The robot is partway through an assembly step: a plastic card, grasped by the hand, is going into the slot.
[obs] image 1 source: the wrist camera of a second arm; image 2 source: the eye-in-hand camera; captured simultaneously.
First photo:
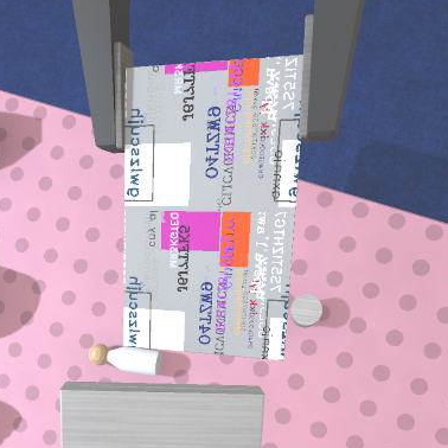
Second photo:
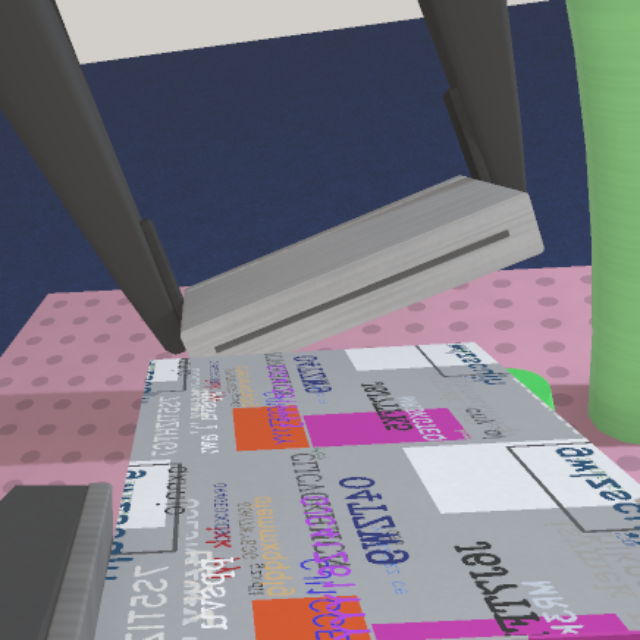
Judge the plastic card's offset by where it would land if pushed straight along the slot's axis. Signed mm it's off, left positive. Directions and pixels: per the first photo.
-12 mm
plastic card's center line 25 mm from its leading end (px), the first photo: (203, 275)
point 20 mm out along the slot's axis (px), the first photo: (165, 326)
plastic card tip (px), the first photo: (200, 353)
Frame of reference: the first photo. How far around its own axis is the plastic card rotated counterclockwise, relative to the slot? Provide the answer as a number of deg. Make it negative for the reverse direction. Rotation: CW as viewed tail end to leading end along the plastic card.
-19
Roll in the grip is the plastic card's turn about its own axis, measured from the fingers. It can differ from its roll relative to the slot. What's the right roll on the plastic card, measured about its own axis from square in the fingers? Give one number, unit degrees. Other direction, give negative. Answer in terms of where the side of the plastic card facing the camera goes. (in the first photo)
4
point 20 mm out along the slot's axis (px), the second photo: (380, 318)
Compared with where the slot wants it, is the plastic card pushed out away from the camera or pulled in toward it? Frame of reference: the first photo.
Pushed out
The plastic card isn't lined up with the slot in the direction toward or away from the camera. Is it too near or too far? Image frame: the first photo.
Too far
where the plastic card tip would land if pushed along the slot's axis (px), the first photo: (198, 385)
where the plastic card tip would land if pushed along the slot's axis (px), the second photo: (304, 337)
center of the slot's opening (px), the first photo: (163, 387)
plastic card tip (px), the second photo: (311, 353)
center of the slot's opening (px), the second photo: (358, 293)
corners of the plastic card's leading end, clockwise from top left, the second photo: (158, 359), (465, 342), (465, 347), (158, 364)
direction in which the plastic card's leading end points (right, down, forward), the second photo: [0.02, -0.33, 0.95]
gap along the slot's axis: 11 mm
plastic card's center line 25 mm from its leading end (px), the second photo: (331, 399)
